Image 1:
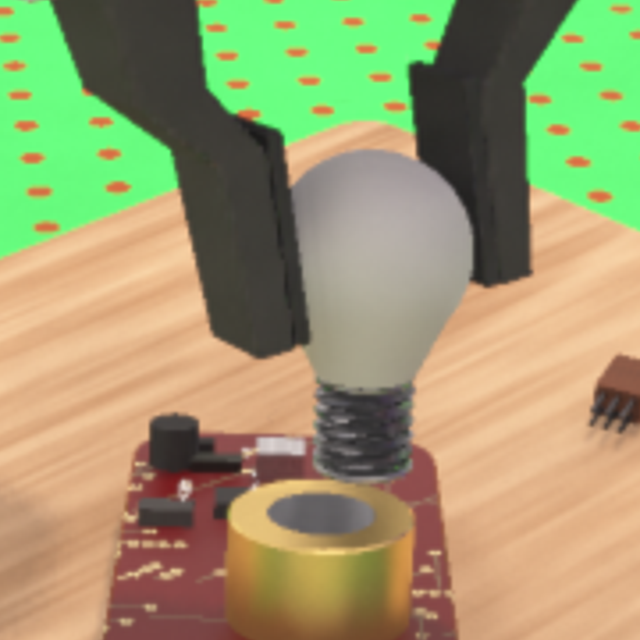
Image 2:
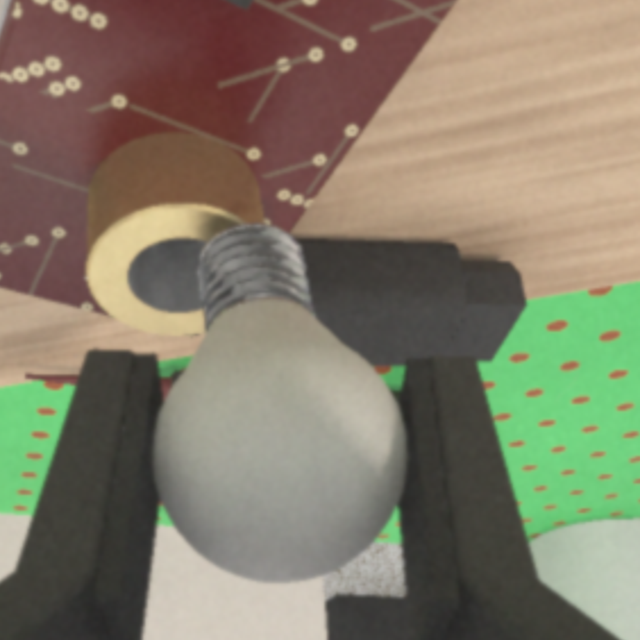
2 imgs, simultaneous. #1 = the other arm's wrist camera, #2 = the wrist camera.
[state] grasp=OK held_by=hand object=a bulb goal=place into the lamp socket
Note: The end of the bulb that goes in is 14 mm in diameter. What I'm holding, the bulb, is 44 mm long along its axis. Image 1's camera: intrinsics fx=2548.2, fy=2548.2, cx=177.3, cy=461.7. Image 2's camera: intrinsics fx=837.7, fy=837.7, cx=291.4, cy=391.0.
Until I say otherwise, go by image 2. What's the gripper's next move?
Shift the bulb 0.009 m left and 0.005 m to the far side. Then guide it straight in.
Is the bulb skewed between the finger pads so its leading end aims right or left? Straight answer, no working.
left
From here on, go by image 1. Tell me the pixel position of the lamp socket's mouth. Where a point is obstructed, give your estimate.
(321,513)
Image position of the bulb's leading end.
(362,468)
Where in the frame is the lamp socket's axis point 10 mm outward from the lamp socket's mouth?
(323,444)
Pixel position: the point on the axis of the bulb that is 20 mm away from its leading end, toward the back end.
(366,329)
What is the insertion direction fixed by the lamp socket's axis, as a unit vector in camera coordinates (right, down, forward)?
[-0.01, 0.93, 0.37]
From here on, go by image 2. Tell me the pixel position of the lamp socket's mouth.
(181,277)
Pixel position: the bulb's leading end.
(249,260)
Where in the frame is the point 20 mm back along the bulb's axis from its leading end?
(268,378)
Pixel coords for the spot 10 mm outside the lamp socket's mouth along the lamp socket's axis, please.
(185,332)
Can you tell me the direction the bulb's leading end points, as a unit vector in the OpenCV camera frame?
[-0.14, -0.78, 0.60]
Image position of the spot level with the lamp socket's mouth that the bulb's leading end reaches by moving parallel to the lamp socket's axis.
(247,244)
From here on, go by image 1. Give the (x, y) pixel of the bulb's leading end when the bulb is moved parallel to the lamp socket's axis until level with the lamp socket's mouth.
(361,489)
